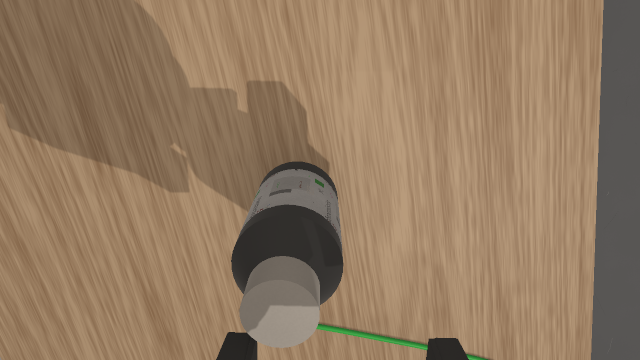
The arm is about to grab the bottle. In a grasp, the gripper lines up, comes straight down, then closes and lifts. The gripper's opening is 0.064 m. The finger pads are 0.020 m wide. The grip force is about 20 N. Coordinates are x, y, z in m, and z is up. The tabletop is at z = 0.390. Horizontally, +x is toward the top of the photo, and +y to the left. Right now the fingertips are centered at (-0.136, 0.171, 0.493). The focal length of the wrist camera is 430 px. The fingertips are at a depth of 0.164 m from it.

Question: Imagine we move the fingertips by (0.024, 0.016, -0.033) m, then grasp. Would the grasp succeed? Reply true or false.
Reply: true
